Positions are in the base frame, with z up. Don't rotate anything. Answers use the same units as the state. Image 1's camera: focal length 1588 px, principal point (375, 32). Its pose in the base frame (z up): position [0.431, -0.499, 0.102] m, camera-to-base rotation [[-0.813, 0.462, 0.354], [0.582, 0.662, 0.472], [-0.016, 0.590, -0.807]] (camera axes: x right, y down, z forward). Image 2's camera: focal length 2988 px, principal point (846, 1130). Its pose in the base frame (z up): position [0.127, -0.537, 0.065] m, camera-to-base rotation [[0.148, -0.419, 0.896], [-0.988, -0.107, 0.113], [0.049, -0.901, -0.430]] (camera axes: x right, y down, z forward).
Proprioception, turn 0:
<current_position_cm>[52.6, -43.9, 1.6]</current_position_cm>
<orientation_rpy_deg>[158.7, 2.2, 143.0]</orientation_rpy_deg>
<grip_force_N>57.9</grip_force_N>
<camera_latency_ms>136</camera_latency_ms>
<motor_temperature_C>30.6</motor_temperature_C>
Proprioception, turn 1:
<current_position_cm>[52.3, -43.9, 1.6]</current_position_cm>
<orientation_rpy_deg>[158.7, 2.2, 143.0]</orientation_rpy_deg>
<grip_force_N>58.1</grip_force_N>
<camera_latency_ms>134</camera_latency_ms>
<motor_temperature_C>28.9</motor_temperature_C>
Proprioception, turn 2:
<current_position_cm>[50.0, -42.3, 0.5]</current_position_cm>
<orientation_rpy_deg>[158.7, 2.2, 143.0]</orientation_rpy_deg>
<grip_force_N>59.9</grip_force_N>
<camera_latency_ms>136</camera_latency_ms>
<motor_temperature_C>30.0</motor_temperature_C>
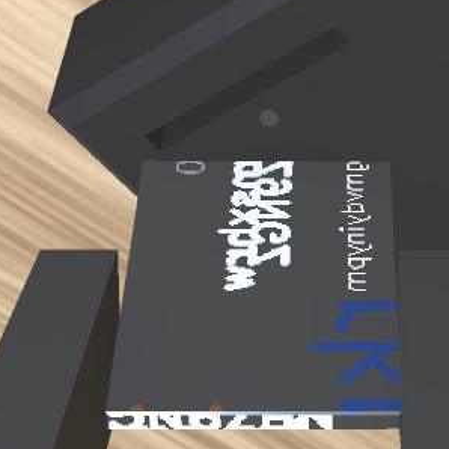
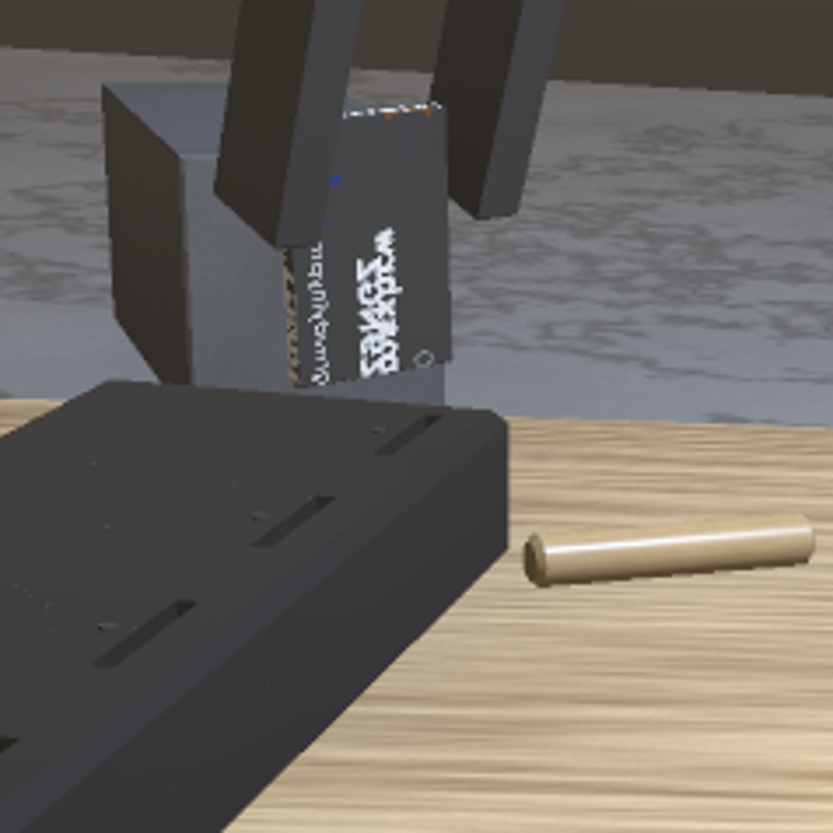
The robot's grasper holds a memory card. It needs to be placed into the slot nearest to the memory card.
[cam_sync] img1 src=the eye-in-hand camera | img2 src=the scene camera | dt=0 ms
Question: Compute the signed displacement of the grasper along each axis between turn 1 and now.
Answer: [-2.3, 1.6, -1.1]
